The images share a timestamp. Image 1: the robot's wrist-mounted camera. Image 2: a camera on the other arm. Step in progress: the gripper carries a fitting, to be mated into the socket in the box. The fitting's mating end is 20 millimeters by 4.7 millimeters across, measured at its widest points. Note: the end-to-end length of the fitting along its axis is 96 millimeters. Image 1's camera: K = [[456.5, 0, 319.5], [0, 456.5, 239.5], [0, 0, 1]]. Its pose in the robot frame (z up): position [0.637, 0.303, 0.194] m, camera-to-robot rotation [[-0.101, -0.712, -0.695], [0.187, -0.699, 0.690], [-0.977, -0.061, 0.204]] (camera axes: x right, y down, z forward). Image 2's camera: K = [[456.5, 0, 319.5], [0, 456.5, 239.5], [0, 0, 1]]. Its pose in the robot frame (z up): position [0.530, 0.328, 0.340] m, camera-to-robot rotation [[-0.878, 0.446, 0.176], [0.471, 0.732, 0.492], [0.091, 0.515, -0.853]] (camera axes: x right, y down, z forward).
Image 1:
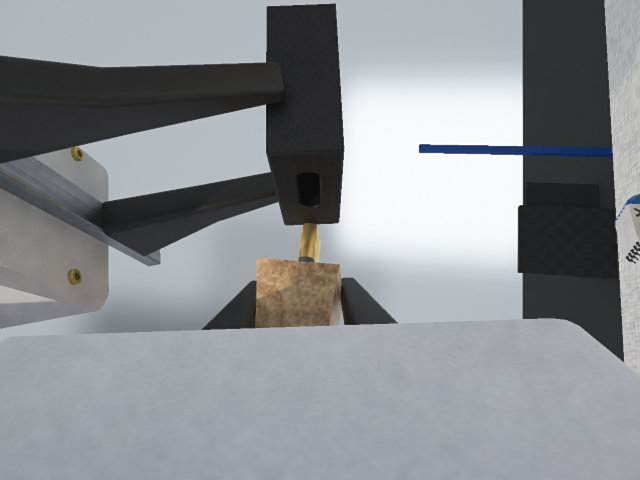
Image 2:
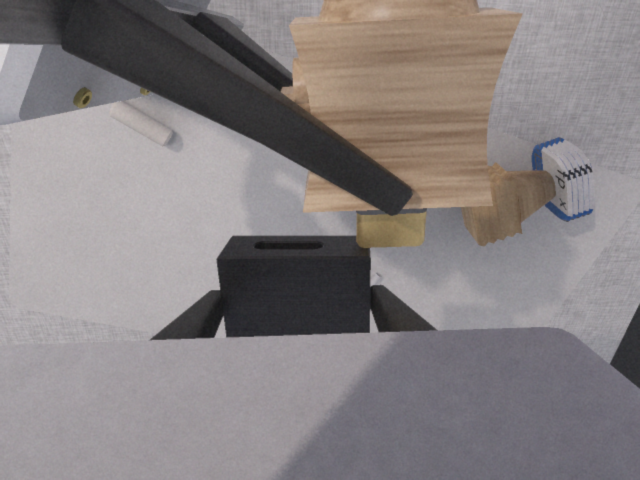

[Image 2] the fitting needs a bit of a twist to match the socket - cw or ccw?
cw
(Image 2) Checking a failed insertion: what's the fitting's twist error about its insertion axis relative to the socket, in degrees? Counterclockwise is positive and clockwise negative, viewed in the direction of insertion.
3°
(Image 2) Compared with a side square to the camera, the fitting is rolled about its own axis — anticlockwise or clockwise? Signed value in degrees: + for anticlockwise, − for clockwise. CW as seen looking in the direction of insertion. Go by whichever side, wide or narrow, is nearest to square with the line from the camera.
+8
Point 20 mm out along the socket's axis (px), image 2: (284, 180)
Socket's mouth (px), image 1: (309, 191)
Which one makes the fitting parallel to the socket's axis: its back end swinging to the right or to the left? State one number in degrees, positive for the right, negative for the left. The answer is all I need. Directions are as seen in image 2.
+1
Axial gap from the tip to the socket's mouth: 0.7 mm
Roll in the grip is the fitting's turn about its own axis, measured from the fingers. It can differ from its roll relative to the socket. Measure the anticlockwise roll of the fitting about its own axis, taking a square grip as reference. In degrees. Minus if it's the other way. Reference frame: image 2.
+4
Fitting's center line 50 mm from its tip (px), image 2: (396, 65)
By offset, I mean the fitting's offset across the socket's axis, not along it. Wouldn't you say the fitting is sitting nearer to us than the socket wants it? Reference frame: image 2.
Yes
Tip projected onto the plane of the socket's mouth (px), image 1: (312, 231)
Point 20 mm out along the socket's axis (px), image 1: (311, 265)
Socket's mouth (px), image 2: (288, 245)
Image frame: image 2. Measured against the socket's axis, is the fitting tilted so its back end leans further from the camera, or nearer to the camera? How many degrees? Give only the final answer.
Nearer, 8°
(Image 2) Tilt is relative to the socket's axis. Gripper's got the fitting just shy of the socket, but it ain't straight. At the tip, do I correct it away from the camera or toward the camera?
Toward
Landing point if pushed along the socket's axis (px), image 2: (390, 245)
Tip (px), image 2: (390, 243)
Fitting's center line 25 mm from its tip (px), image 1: (303, 310)
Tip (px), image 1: (312, 233)
